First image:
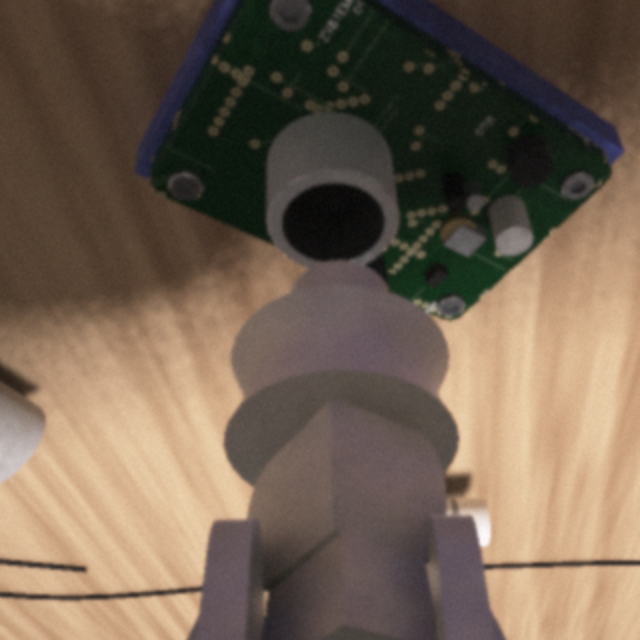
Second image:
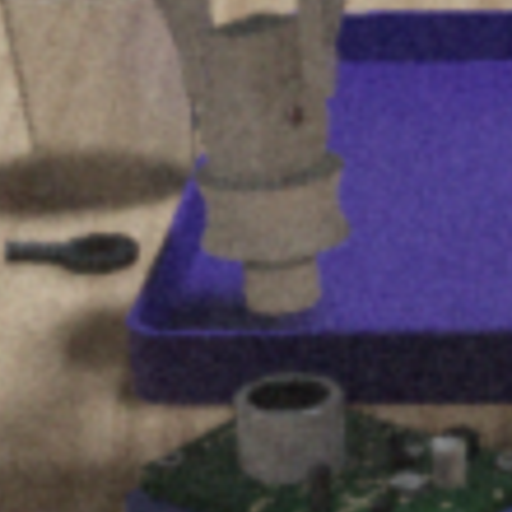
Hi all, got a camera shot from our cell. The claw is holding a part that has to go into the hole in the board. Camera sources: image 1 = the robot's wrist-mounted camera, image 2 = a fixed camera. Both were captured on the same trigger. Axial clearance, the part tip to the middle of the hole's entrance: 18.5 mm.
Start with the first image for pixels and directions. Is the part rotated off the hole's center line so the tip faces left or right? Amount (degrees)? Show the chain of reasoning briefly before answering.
Tip at (339, 297)
30 mm back along its center line: (342, 471)
If it were straight, that would be at (352, 477)
The difference has a component of 9.1 px left
At about 8.29 px/mm, that's 9.1 / 8.29 = 1.1 mm
Its rear end leans asin(1.1 / 30) = 2° that way, so its tip points right
=> Right, 2 degrees
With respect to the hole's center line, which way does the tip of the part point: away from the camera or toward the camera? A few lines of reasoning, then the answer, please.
Tip at (339, 297)
30 mm back along its center line: (342, 471)
If it were straight, that would be at (352, 477)
The difference has a component of 6.3 px toward the camera
At about 4.34 px/mm, that's 6.3 / 4.34 = 1.5 mm
Its rear end leans asin(1.5 / 30) = 3° that way, so its tip points away from the camera
=> Away
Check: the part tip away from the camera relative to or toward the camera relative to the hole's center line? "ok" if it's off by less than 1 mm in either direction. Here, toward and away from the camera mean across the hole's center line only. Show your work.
The first image: tip at (339, 297), hole at (333, 224)
The second image: tip at (283, 301), hole at (288, 395)
Let g be the gap along the axis, d the offset away from the first image's camera, and s the offset to the right in the first image
s ≈ 0.2 mm
In the first image it looks 10.0 mm out along the axis: 0.66 g + 0.75 d = 10.0
In the second image it looks 18.1 mm out along the axis: 0.91 g - 0.4 d - 0.05 s = 18.1
Solving: g = 18.6 mm, d = -3.0 mm
=> Toward
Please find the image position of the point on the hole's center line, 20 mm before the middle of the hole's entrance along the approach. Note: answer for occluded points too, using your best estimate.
(339, 319)
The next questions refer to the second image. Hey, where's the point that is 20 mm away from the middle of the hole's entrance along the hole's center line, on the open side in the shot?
(280, 299)
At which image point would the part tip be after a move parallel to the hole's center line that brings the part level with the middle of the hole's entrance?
(290, 388)
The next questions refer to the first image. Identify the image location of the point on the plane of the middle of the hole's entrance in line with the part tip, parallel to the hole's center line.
(333, 209)
